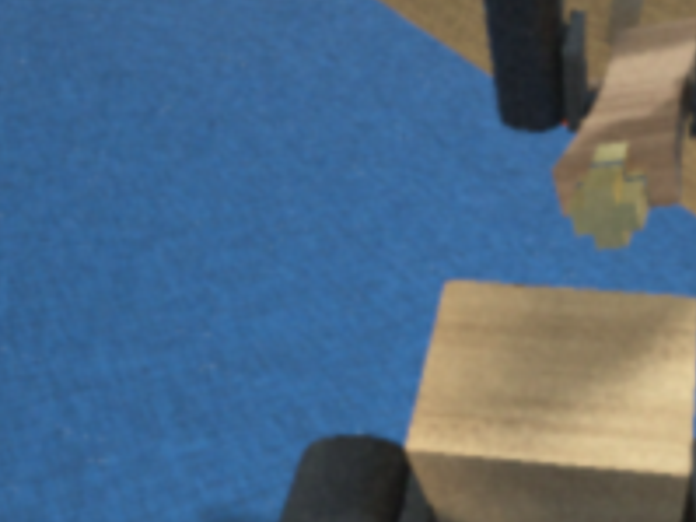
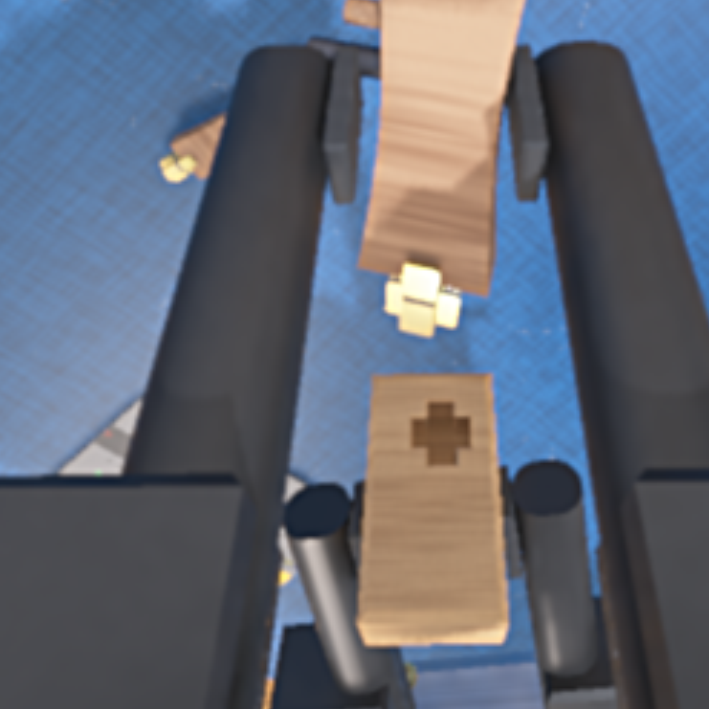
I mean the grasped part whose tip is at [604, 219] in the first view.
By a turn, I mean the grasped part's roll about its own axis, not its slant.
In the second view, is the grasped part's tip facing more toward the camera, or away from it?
Away
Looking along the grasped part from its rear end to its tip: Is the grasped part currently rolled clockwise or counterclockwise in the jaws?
Clockwise
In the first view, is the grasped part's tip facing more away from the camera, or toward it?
Toward
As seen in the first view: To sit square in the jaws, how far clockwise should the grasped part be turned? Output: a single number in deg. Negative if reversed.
13
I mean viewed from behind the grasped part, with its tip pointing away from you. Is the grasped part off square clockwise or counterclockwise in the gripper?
Clockwise
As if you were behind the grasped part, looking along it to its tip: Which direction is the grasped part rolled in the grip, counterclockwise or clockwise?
Clockwise
